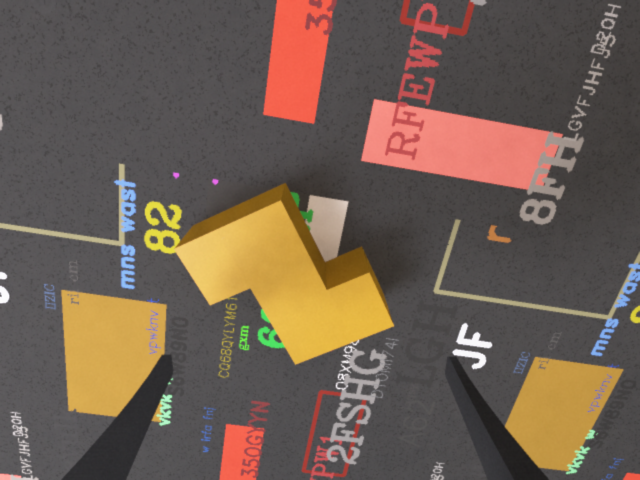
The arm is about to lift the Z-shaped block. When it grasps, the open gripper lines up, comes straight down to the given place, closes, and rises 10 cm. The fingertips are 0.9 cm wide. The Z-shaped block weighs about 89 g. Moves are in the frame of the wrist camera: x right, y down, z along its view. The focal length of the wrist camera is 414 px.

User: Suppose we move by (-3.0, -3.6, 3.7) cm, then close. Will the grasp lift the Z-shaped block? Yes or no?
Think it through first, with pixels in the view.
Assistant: Open fingertips: (135, 261) and (358, 264)
Their height above the table: 1.1 cm
Way in: a finger hits the Z-shaped block at (368, 273).
Answer: No

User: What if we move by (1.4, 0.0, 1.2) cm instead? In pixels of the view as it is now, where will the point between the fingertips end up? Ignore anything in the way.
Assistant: (345, 354)

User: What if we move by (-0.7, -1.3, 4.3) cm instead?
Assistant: (296, 310)
